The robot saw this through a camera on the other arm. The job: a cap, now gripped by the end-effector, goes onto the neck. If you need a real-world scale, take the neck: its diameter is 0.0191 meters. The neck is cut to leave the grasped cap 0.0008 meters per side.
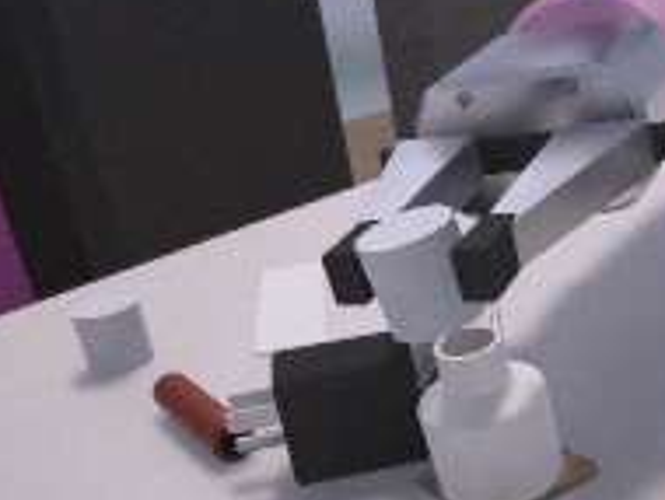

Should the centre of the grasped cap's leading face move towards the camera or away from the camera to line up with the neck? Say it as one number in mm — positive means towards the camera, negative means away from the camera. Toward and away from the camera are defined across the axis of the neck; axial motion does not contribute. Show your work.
Leading end at x=439, y=317, neck at x=467, y=341
Gap along the axis ≈ 14.1 mm
Pushed straight on, it lands at x=453, y=365
Its miss has a component of 19.8 px towards the camera
Scale that way ≈ 1.77 px/mm
Offset = 19.8 / 1.77 = 11.2 mm
Answer: -11.2
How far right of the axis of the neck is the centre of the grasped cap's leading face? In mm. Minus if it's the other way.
-5.1
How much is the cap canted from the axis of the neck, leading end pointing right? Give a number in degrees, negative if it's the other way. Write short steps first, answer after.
Leading end at x=439, y=317
20 mm back along its center line: x=410, y=245
If it were straight, that would be at x=418, y=243
The difference has a component of 8.6 px left
At about 4.22 px/mm, that's 8.6 / 4.22 = 2.0 mm
Its back end leans asin(2.0 / 20) = 6° that way, so its leading end points right
Answer: +6
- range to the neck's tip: 25.8 cm
